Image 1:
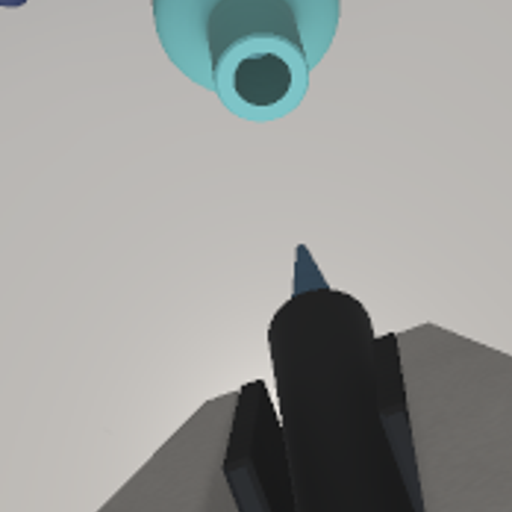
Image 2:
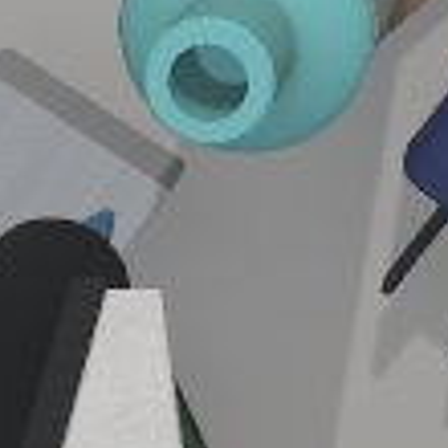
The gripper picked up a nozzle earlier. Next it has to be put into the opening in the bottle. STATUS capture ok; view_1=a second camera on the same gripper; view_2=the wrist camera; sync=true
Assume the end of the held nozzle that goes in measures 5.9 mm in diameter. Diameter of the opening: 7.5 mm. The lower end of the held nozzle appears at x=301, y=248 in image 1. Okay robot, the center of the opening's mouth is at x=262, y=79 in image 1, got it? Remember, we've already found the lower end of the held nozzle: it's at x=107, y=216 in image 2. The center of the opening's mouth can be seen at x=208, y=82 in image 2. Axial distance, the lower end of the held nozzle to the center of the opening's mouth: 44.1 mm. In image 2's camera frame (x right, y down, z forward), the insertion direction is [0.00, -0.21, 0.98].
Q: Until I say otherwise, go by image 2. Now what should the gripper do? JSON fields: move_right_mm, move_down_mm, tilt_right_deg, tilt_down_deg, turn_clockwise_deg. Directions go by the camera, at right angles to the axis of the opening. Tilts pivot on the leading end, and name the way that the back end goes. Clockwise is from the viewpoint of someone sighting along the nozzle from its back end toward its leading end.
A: {"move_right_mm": 0.2, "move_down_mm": 0.1, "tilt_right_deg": 0, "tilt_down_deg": 0, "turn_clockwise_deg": 0}
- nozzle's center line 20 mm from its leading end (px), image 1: x=324, y=352
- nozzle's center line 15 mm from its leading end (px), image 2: x=60, y=281
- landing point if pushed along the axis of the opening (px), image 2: x=205, y=81
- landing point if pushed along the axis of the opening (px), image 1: x=264, y=79

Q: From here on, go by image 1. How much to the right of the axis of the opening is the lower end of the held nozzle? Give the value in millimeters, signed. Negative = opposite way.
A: 0

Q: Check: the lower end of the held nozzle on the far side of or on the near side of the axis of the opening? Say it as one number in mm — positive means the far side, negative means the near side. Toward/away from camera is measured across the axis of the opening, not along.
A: 0
